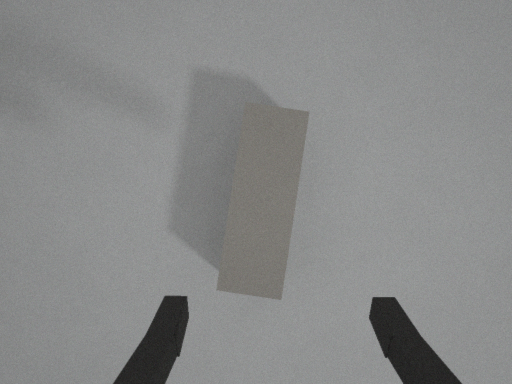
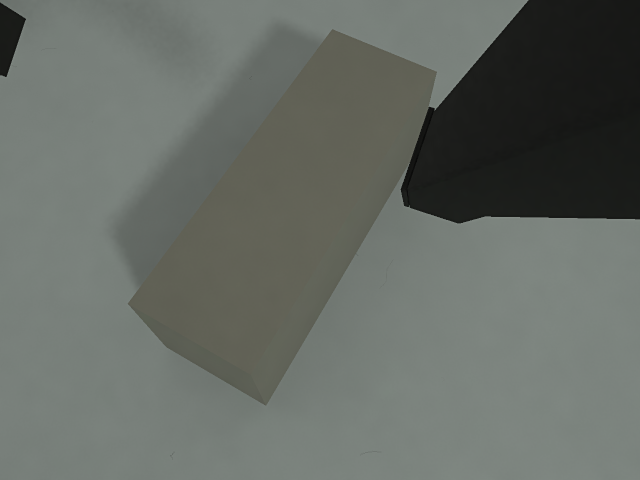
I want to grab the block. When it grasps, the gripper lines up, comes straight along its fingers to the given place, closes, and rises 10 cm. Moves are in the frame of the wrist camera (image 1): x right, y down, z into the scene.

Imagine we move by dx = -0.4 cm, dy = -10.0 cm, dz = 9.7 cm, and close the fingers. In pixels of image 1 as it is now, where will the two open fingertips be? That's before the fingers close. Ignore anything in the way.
(208, 126) and (320, 127)

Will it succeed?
No

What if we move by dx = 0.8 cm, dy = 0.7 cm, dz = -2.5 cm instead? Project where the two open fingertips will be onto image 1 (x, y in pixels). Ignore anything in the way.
(197, 347) and (415, 348)
